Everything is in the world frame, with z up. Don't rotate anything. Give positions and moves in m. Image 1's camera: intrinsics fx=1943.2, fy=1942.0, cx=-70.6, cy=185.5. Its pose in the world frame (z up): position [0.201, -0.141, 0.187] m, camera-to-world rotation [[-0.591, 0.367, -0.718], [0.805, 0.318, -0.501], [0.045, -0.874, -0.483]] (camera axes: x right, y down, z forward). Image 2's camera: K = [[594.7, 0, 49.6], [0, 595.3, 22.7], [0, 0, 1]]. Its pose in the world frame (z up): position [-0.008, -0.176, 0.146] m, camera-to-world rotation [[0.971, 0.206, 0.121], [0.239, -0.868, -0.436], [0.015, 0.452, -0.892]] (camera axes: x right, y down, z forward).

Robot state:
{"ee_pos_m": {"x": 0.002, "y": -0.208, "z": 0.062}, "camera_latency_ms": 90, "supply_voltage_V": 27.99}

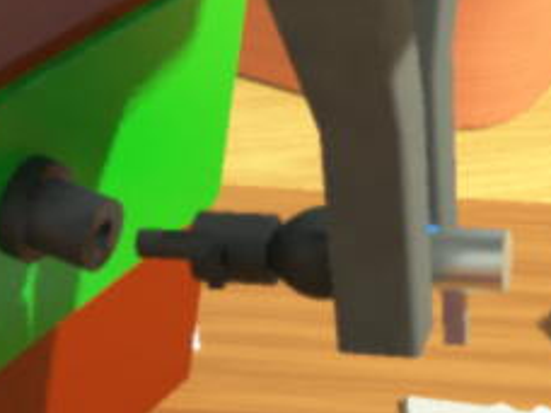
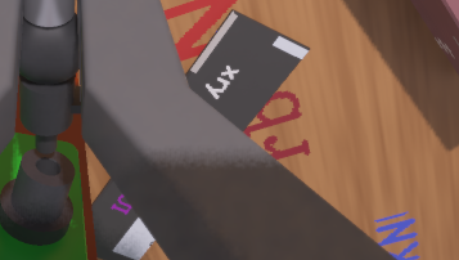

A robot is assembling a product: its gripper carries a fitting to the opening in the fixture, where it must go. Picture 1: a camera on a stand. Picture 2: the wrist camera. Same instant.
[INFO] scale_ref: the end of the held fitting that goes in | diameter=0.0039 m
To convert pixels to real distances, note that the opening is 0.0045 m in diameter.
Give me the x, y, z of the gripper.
{"x": 0.002, "y": -0.208, "z": 0.062}

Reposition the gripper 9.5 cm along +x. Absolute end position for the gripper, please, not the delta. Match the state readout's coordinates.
{"x": 0.097, "y": -0.208, "z": 0.062}
